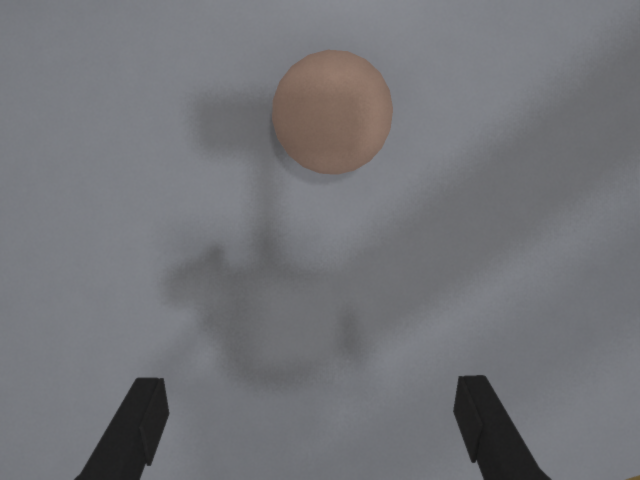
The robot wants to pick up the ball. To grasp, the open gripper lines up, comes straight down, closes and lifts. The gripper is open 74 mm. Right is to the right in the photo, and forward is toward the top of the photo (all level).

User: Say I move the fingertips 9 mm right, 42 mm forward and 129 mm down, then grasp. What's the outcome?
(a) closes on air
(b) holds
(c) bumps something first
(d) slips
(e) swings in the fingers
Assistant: b
